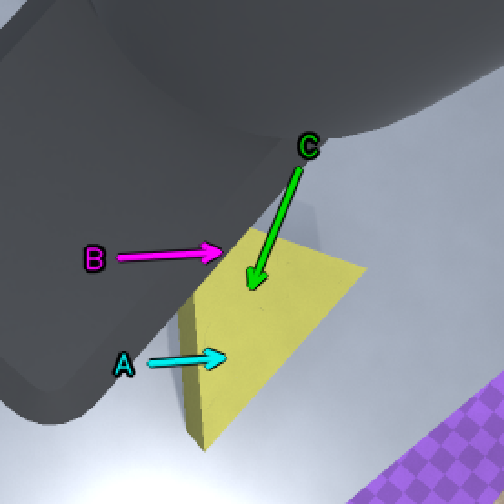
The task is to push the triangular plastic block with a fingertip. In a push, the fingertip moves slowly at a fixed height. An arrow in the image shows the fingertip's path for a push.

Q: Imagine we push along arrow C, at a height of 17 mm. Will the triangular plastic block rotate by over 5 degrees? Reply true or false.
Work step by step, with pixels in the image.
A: The push goes from (298, 169) to (251, 286).
In the image, it goes mostly down.
The center of mass is at (239, 307).
The push's line passes through the center of mass.
Pushing down, through the center of mass, slides it with almost no turn.
Answer: false
